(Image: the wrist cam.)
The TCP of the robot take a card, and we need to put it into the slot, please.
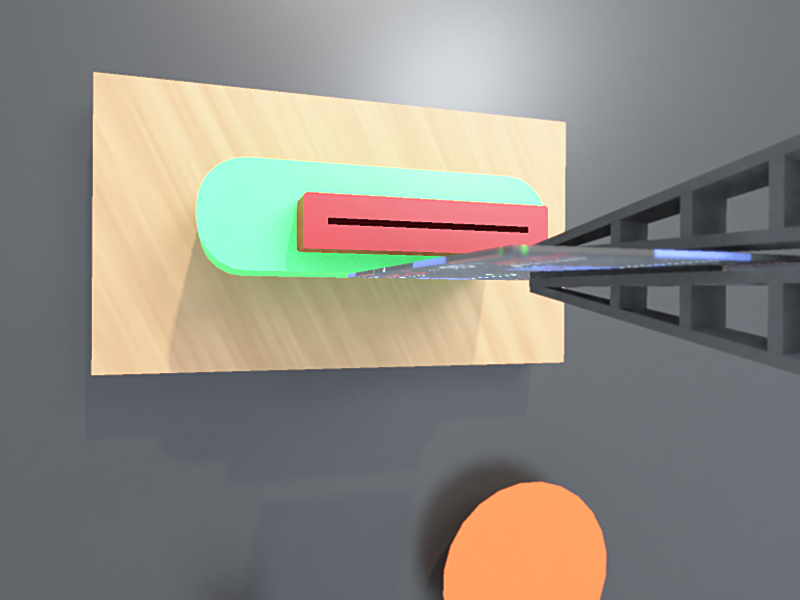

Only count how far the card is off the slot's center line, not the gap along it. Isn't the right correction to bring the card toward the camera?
Yes

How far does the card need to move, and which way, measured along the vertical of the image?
14.0 mm toward the top

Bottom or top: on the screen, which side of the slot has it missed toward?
bottom
